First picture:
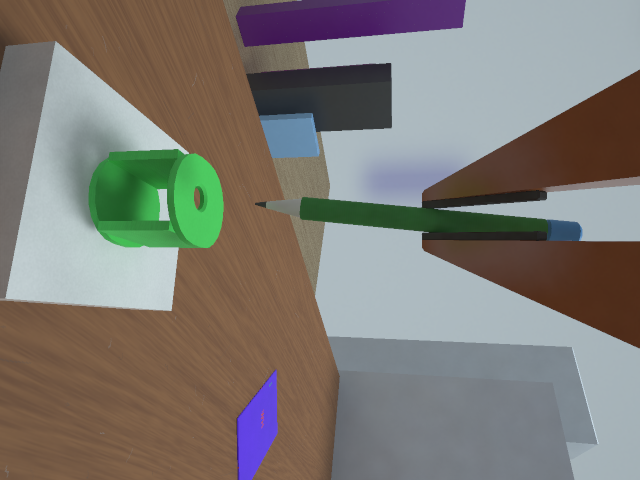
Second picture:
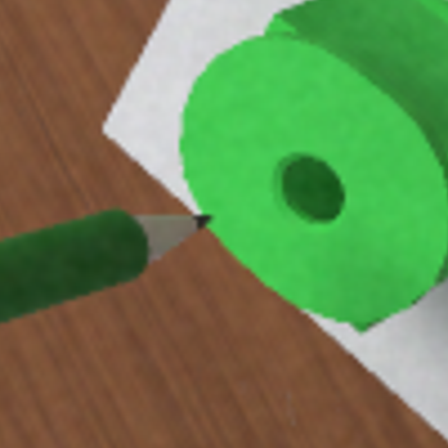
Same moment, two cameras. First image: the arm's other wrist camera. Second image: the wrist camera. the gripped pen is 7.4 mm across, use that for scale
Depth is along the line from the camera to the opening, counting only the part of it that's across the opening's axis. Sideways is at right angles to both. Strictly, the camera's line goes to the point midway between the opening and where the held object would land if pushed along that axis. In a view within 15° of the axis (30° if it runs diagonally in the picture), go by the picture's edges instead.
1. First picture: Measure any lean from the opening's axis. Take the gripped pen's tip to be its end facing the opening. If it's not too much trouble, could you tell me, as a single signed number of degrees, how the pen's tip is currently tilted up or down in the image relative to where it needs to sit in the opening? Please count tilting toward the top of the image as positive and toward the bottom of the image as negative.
+6.2°

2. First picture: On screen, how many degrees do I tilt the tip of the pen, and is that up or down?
6.2°, down

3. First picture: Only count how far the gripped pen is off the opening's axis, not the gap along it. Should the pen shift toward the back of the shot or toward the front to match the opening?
Toward the front

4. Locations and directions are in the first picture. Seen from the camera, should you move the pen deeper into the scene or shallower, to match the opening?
Shallower

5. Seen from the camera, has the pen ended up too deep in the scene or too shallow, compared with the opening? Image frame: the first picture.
Too deep

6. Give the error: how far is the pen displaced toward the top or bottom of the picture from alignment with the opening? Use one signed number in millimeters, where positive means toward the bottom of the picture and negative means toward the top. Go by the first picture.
+2.3 mm

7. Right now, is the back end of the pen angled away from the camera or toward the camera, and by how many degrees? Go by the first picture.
Away from the camera, 2.6 degrees

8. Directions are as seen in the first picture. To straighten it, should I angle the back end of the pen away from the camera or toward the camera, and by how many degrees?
Toward the camera, 2.6 degrees
